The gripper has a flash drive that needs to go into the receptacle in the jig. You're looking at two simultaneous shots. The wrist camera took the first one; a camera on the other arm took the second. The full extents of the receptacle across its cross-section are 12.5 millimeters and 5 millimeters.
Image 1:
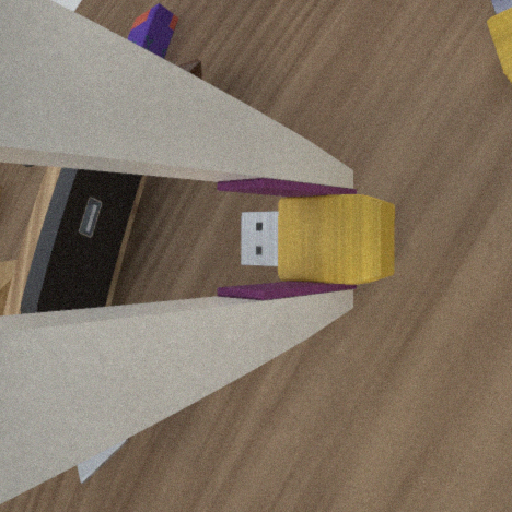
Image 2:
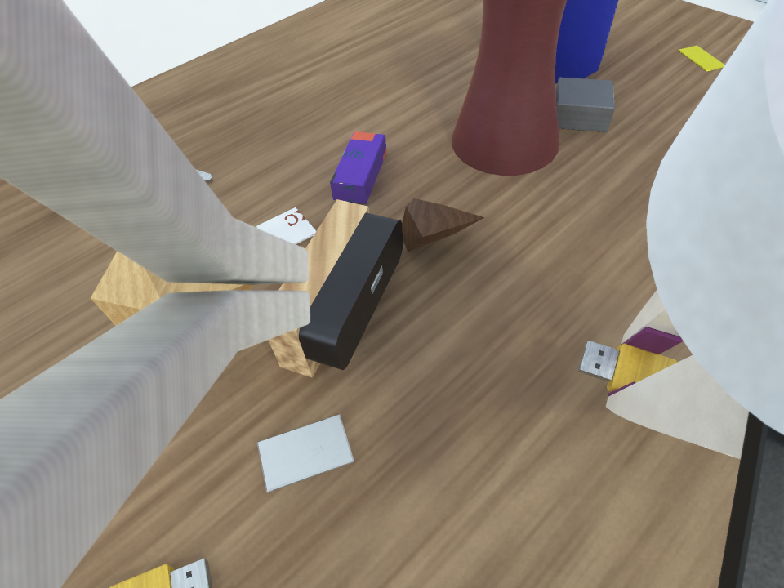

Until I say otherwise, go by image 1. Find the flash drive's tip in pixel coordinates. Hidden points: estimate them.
(247, 238)

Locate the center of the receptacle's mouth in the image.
(90, 217)

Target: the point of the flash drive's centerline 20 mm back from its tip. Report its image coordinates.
(317, 239)

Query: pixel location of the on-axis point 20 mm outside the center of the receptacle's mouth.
(117, 213)

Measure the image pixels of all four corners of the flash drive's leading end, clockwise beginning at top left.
(240, 212), (253, 212), (253, 264), (240, 265)

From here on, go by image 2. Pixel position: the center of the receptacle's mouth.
(376, 280)

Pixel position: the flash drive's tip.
(582, 355)

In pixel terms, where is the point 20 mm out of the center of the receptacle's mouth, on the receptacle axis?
(420, 291)

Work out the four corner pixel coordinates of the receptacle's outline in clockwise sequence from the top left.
(381, 266), (382, 273), (371, 294), (370, 287)

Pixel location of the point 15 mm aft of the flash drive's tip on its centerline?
(622, 369)

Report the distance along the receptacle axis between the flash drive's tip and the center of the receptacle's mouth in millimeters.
88.8 mm

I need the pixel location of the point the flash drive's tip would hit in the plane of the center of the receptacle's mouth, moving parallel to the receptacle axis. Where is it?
(367, 296)

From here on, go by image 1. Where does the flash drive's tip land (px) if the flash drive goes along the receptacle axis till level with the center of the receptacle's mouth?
(78, 245)

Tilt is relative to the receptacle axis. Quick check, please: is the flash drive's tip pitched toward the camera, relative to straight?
Yes

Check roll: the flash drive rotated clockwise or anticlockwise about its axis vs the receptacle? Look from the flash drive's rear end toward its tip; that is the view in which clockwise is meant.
Anticlockwise

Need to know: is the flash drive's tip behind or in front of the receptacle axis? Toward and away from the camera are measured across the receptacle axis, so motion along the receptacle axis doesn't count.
In front

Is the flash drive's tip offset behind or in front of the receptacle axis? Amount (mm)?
5.6 mm in front

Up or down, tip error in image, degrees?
Up 2°

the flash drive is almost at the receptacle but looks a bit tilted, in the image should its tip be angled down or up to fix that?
its tip should be angled down.

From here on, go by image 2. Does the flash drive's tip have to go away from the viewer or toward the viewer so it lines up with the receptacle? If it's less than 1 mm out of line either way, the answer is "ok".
Away
